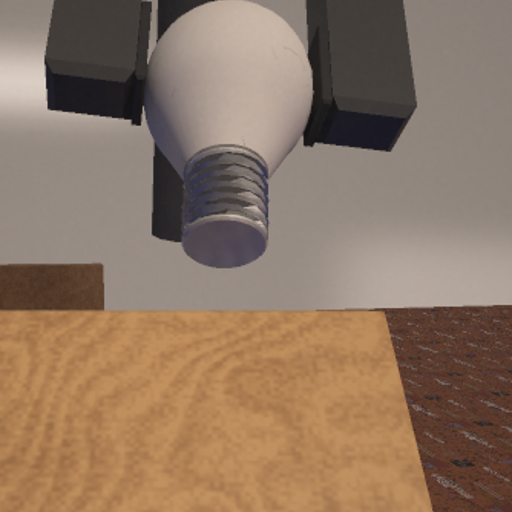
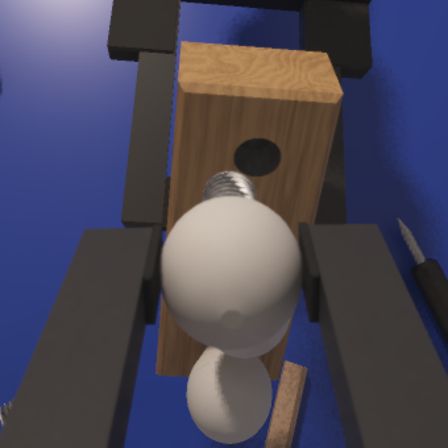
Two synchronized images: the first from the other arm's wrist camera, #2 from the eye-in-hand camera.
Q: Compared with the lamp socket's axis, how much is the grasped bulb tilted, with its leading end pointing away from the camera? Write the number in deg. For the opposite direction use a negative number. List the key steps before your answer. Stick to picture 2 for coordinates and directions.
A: Leading end at (229, 194)
30 mm back along its center line: (231, 280)
If it were straight, that would be at (235, 308)
The difference has a component of 24.9 px closer to the camera
At about 4.05 px/mm, that's 24.9 / 4.05 = 6.1 mm
Its back end leans asin(6.1 / 30) = 12° that way, so its leading end points farther from the camera
Answer: 12
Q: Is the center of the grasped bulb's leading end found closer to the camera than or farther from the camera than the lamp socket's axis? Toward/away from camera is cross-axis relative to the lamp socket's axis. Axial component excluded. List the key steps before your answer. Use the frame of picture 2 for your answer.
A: Picture 2: leading end at (229, 194), lamp socket at (257, 157)
Picture 1: leading end at (224, 245), lamp socket at (157, 410)
Let g be the gap along the axis, d the offset away from picture 2's camera, and s the offset to the right in picture 2
s ≈ -7.4 mm
In picture 2 it looks 7.1 mm out along the axis: 0.61 g + 0.79 d + 0.03 s = 7.1
In picture 1 it looks 22.1 mm out along the axis: 0.84 g - 0.54 d + 0.09 s = 22.1
Solving: g = 22.1 mm, d = -7.8 mm
Answer: closer
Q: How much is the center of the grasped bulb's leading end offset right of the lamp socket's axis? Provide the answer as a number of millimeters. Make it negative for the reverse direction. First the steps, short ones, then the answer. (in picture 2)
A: Leading end at (229, 194), lamp socket at (257, 157)
Gap along the axis ≈ 22.3 mm
Pushed straight in, it lands at (226, 135)
Its miss has a component of 28.8 px left
Scale that way ≈ 3.87 px/mm
Offset = 28.8 / 3.87 = 7.4 mm
Answer: -7.4
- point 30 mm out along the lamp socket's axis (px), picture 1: (159, 240)
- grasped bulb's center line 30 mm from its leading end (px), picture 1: (227, 81)
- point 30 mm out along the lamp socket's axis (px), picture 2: (268, 243)
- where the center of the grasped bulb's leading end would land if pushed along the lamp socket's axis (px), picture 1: (233, 380)
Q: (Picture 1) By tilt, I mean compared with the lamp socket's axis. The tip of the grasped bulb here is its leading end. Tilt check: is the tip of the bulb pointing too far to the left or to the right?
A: left
